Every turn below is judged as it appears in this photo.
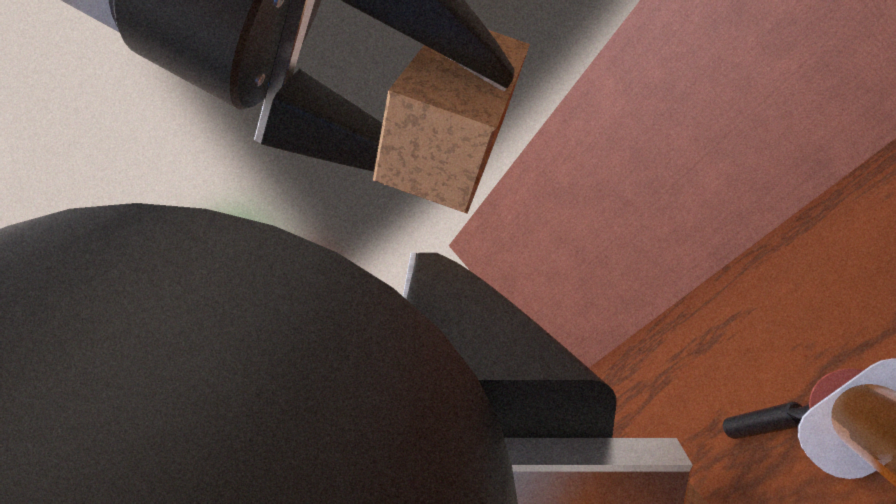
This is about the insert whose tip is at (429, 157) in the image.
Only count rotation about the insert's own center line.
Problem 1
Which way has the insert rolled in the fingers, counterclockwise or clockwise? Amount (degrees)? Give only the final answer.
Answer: counterclockwise, 14 deg
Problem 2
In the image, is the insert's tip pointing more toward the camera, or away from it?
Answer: toward
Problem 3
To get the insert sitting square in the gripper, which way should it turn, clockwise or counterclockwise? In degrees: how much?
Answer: clockwise, 14 deg
